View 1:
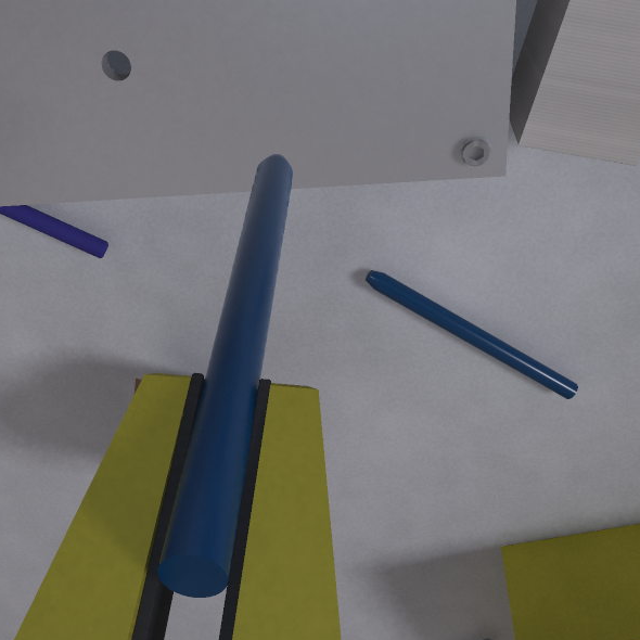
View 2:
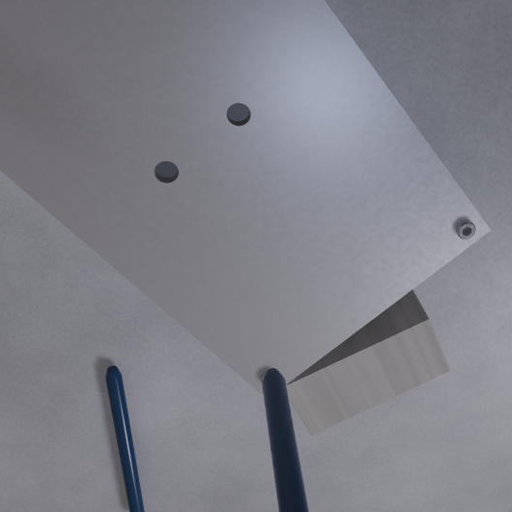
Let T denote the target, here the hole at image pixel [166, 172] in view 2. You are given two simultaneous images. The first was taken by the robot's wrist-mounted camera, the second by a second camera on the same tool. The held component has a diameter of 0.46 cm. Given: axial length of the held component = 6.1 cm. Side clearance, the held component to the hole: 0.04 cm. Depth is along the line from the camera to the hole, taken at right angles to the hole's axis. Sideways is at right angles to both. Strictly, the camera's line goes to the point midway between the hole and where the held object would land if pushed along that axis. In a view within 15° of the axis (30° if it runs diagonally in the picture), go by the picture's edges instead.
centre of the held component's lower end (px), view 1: [276, 164]
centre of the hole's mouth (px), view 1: [116, 65]
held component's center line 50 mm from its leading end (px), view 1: [218, 450]
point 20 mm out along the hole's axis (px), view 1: [81, 105]
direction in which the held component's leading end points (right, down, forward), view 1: [0.11, -0.60, 0.79]
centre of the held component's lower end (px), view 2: [272, 373]
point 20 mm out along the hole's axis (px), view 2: [164, 207]
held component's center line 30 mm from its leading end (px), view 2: [290, 491]
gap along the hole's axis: 43 mm
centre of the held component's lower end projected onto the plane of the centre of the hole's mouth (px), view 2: [253, 269]
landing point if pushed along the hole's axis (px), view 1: [304, 59]

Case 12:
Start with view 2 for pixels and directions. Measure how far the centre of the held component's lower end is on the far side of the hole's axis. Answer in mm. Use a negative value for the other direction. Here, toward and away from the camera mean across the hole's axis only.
28

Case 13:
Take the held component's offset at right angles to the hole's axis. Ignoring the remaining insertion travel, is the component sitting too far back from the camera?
Yes.

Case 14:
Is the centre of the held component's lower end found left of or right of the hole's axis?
right

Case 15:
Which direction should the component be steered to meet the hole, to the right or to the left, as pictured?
It should be steered to the left.

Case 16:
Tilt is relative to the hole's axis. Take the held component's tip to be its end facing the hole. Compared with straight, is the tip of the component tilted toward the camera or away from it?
The tip is tilted 2° toward the camera.

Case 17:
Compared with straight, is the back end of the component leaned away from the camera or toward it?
Away from the camera
